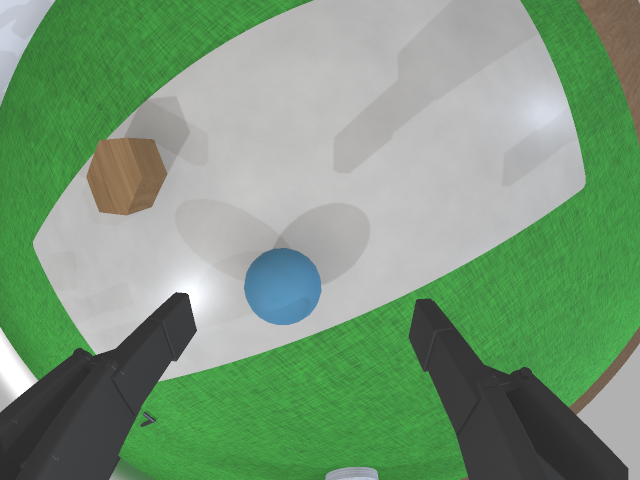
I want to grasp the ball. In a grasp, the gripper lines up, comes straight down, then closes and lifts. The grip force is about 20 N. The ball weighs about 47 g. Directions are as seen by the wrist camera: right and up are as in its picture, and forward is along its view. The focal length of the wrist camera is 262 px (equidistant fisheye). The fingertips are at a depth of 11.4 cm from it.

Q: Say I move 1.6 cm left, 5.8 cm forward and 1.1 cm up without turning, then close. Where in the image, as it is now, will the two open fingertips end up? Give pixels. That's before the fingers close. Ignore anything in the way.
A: [209, 274] and [360, 279]

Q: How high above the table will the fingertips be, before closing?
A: 3.0 cm

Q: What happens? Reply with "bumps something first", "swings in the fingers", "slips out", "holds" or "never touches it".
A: holds
